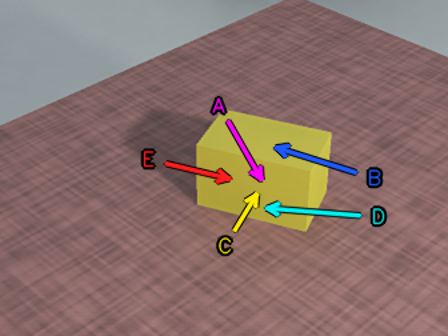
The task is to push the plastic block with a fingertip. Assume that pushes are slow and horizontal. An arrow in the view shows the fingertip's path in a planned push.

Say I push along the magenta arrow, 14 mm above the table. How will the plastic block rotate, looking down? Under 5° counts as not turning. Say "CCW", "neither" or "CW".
CCW
